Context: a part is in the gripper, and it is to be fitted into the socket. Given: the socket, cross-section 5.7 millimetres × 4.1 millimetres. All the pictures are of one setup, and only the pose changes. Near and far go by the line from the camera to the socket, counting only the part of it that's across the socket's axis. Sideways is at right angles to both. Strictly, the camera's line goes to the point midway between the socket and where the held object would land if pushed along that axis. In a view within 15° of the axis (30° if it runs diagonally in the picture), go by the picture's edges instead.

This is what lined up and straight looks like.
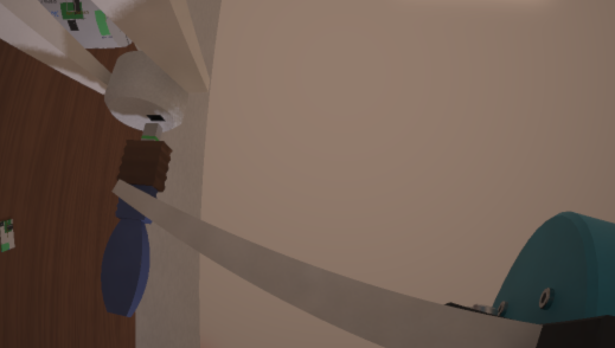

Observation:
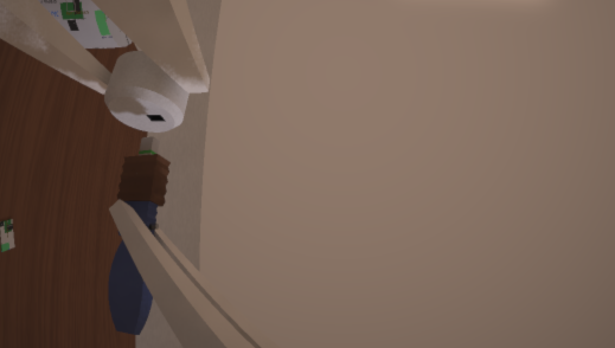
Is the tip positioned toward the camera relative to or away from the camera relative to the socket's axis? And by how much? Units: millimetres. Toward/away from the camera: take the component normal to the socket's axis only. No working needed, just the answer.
Away, 0.2 mm

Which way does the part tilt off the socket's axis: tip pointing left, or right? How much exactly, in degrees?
Left, 3°

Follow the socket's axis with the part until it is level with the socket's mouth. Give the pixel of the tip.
(156, 118)

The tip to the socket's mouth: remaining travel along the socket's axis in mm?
7.7 mm

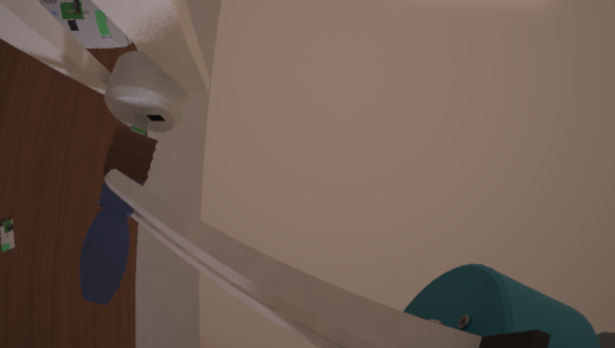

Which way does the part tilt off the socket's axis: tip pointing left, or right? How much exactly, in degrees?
Right, 3°

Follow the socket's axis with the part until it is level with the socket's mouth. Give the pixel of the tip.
(142, 115)

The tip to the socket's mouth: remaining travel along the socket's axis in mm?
1.0 mm
